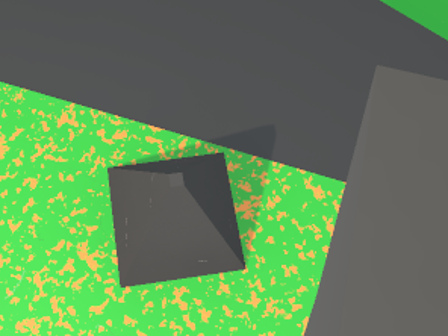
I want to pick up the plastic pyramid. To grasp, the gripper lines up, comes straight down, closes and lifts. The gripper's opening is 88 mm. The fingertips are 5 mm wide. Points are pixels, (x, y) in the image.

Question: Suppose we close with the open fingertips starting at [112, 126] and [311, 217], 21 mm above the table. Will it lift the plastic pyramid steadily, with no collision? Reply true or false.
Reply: false
